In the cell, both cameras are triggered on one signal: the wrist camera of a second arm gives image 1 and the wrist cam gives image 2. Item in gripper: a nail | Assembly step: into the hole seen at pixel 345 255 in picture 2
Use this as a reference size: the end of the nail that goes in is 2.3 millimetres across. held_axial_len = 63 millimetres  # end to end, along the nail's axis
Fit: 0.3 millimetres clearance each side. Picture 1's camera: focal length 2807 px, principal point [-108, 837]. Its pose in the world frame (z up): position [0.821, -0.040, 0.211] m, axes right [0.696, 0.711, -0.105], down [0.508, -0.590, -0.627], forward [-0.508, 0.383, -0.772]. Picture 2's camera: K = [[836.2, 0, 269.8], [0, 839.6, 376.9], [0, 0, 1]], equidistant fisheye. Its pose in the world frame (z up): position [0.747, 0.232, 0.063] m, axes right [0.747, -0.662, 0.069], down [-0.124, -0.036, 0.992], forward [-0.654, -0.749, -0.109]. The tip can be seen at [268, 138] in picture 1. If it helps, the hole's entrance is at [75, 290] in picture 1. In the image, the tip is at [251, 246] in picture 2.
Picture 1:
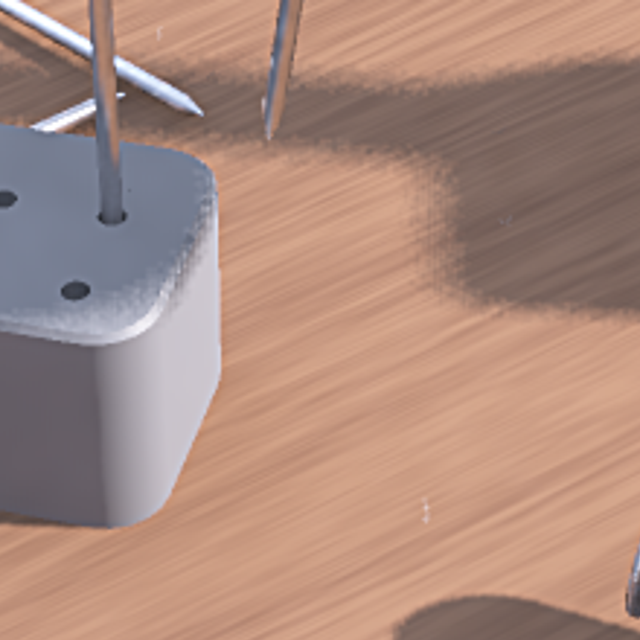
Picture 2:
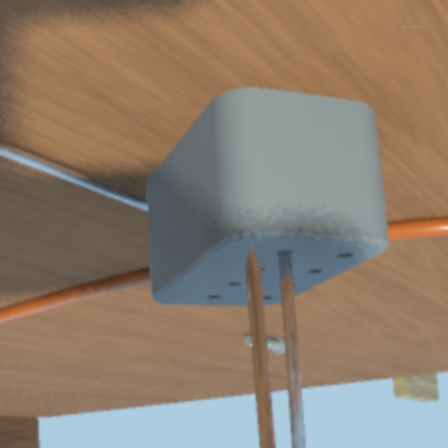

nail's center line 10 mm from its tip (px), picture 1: [282, 56]
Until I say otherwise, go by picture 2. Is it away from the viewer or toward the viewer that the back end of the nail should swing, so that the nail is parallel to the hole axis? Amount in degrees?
8° away
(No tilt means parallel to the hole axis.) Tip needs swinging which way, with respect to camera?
Toward the camera.
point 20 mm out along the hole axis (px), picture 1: [64, 126]
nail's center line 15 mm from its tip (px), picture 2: [258, 341]
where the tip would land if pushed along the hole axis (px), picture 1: [268, 163]
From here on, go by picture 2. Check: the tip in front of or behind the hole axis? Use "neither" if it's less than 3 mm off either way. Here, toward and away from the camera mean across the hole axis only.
in front
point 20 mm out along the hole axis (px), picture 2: [354, 366]
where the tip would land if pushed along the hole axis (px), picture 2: [249, 226]
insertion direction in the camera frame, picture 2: [-0.07, -0.99, 0.11]
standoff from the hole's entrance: 3.2 mm
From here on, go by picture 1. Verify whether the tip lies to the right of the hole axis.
yes
